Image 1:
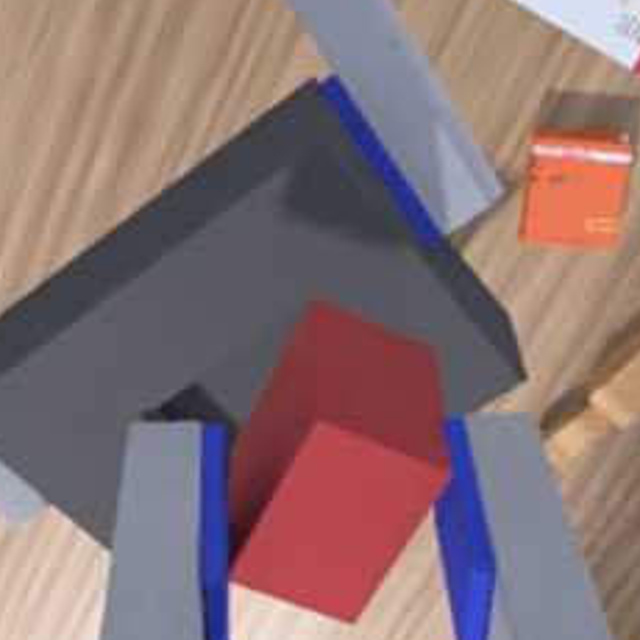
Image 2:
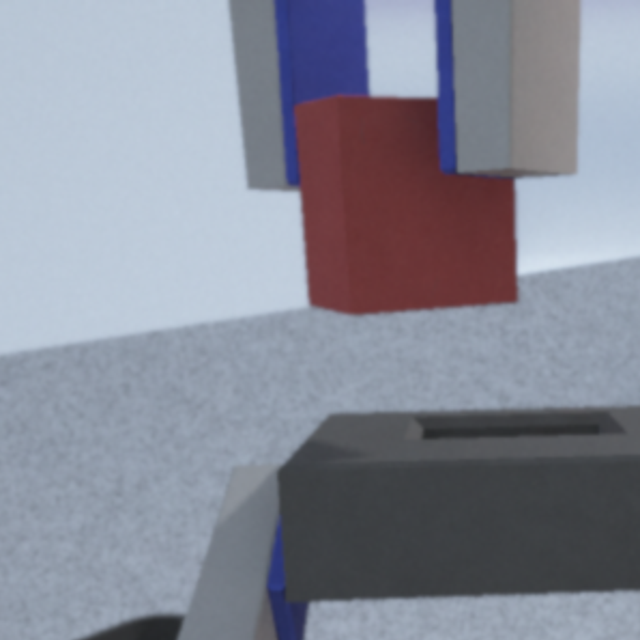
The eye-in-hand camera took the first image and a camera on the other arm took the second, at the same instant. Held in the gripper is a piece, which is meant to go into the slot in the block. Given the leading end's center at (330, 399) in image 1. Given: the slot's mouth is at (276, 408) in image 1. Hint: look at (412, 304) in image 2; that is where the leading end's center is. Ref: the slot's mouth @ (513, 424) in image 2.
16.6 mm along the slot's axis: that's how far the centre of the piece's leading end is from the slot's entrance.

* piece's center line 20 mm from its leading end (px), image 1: (335, 505)
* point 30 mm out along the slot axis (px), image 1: (285, 565)
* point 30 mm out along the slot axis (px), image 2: (508, 195)
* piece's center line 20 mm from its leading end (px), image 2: (404, 136)
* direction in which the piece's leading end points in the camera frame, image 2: [0.02, 0.96, 0.29]
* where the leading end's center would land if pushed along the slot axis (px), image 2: (417, 435)
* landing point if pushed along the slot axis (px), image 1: (322, 320)
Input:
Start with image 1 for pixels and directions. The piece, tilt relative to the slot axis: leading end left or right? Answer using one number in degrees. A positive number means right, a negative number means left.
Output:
1.9
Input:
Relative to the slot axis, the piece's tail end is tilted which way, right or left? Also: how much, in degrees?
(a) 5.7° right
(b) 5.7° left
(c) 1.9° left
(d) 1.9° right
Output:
c
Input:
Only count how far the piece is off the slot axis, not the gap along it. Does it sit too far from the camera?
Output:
No.
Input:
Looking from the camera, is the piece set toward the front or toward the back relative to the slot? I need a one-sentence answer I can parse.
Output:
It is set toward the front.
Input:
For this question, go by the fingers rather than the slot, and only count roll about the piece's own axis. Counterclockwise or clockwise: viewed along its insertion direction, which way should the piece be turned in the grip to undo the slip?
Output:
It should be turned counterclockwise in the grip.
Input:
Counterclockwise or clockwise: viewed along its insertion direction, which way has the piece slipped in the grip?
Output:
It has slipped clockwise in the grip.
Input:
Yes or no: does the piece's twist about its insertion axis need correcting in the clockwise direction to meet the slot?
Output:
Yes
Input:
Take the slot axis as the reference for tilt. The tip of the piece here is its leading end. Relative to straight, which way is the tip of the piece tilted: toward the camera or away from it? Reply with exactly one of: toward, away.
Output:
away
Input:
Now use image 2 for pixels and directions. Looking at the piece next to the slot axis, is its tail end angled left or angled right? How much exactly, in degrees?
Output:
left, 0.3°
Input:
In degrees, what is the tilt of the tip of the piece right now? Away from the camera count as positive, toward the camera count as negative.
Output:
+3.7°
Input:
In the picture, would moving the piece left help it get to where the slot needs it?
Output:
No
